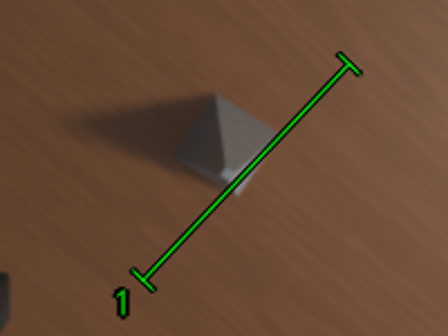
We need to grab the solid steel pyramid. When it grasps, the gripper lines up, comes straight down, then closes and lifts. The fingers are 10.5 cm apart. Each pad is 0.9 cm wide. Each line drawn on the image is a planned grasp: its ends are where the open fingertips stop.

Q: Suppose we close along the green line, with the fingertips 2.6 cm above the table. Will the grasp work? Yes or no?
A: Yes
